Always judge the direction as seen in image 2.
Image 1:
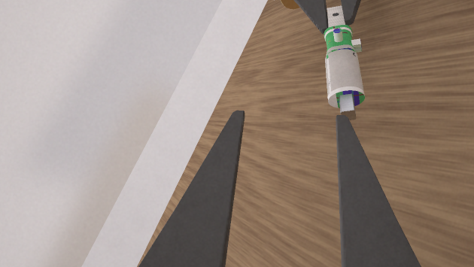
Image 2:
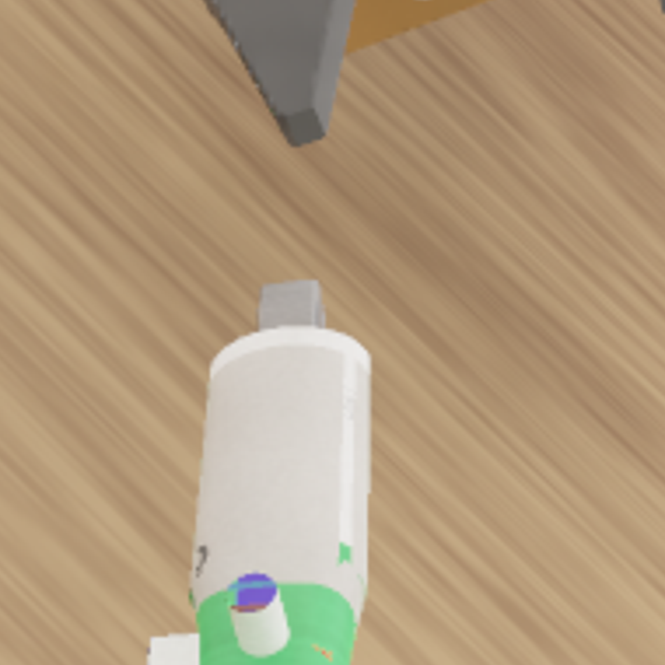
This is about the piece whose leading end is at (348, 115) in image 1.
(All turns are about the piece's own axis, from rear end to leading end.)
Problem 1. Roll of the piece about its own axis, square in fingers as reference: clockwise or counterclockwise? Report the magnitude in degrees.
12° counterclockwise
